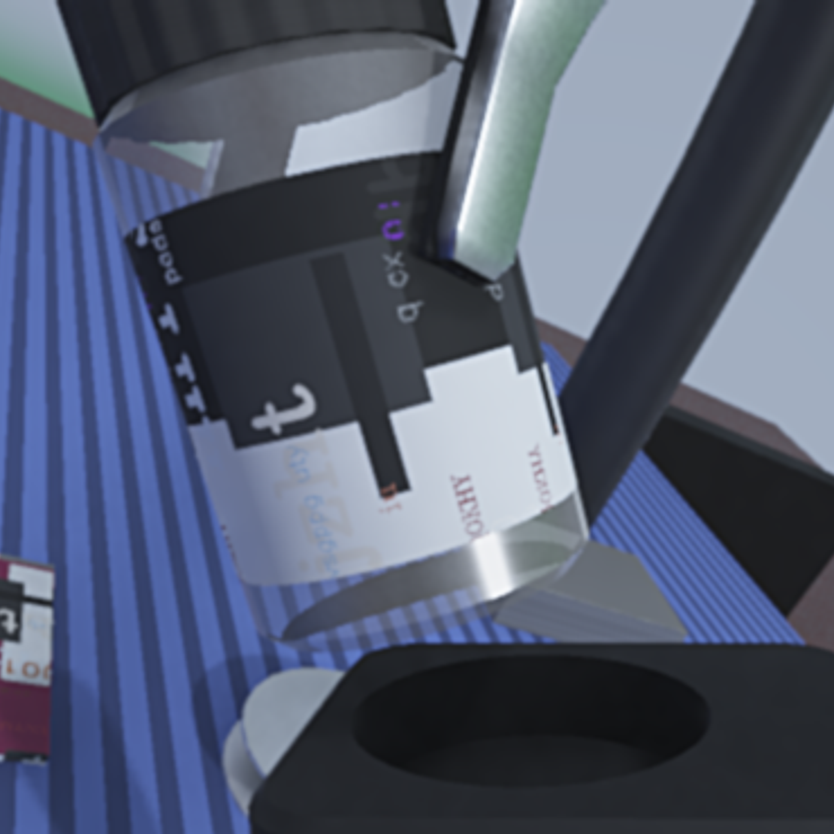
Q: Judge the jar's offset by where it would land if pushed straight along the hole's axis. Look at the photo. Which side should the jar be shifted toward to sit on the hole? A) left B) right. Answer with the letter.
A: B

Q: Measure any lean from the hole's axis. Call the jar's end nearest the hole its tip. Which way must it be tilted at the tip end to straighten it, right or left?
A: left

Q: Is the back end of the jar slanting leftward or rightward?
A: It slants leftward.

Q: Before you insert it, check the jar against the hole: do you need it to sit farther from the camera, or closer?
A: Closer

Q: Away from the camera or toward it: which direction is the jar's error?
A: Away from the camera.

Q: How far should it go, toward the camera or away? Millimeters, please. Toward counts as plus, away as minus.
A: +5.7 mm
